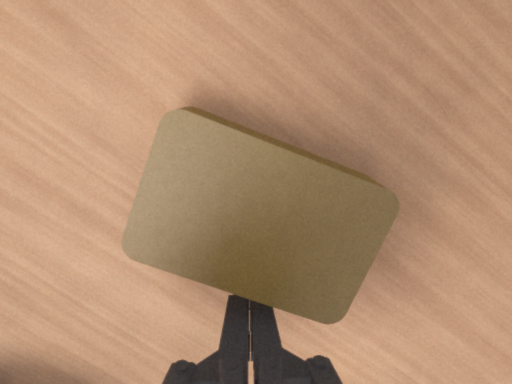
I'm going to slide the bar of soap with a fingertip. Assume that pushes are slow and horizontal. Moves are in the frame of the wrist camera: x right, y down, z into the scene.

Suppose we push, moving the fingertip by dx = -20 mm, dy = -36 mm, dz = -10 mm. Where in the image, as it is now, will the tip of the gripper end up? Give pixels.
[197, 223]

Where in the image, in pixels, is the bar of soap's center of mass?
[258, 214]

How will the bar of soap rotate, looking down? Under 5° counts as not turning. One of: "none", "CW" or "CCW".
CW

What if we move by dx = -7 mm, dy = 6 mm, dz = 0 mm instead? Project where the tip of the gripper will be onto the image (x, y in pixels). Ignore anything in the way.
[234, 321]
